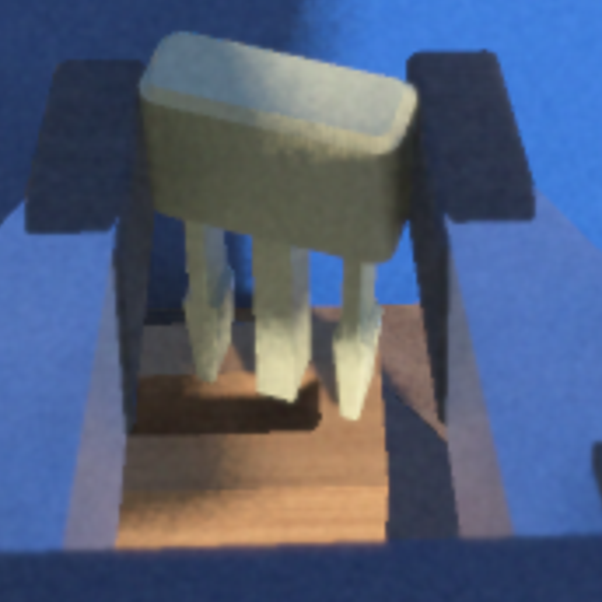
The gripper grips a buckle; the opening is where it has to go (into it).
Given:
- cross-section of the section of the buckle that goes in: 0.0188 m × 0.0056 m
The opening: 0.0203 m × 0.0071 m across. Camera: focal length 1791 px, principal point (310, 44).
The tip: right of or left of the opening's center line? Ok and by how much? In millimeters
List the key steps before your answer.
Tip at (284, 376), opening at (219, 403)
Gap along the axis ≈ 1.4 mm
Pushed straight in, it lands at (284, 384)
Its miss has a component of 65.5 px right
Scale that way ≈ 9.9 px/mm
Offset = 65.5 / 9.9 = 6.6 mm
=> 6.6 mm right

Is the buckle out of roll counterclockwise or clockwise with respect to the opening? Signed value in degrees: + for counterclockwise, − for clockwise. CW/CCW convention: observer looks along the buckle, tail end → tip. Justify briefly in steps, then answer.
Across its tip, its midline runs from (205, 356) to (365, 397)
Matched to the opening, that would run from (200, 379) to (368, 374)
So it's rolled about 19° clockwise
=> -19

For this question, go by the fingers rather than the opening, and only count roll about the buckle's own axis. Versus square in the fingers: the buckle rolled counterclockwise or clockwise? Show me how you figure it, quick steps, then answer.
Across its tip, its midline runs from (205, 356) to (365, 397)
Square in the fingers, that would run from (200, 379) to (368, 374)
So it's rolled about 19° clockwise
=> clockwise

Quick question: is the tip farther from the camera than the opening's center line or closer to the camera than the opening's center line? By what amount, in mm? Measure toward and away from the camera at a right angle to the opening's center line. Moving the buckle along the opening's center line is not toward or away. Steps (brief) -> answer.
Tip at (284, 376), opening at (219, 403)
Gap along the axis ≈ 1.4 mm
Pushed straight in, it lands at (284, 384)
Its miss has a component of 16.6 px farther from the camera
Scale that way ≈ 8.42 px/mm
Offset = 16.6 / 8.42 = 2.0 mm
=> 2.0 mm farther

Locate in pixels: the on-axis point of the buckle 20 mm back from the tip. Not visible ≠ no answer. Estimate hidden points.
(281, 256)

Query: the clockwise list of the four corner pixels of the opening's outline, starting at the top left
(120, 376), (319, 371), (321, 431), (117, 436)

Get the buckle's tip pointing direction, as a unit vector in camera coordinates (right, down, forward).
[0.00, 0.69, 0.72]

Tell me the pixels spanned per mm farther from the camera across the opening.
8.5
